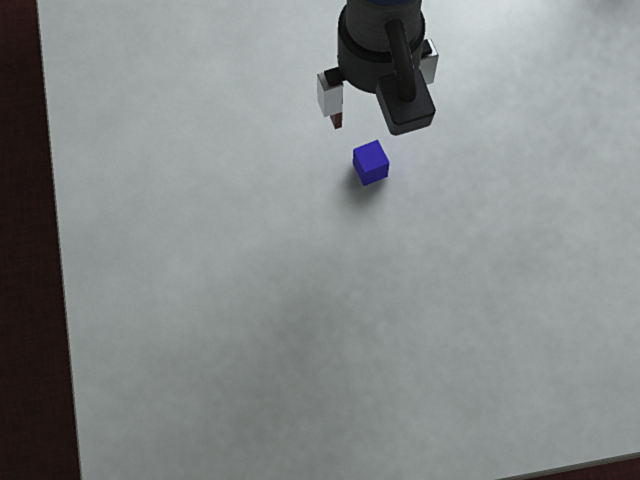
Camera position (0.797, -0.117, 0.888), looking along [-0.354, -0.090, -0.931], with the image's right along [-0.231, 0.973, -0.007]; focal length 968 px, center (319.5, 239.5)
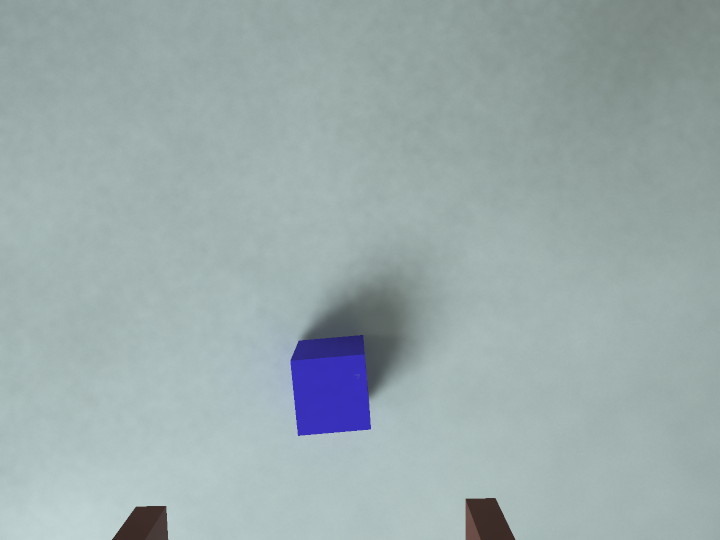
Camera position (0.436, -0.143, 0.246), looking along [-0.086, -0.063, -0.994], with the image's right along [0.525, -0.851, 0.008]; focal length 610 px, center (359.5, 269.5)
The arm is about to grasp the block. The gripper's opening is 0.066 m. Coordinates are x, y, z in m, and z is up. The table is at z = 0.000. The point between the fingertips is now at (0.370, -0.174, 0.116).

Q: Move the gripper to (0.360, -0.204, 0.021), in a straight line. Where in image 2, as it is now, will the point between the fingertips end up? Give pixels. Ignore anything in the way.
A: (386, 457)

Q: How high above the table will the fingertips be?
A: 0.021 m

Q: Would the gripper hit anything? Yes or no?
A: No

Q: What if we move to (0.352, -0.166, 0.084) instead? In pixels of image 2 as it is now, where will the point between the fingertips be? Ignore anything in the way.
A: (267, 505)
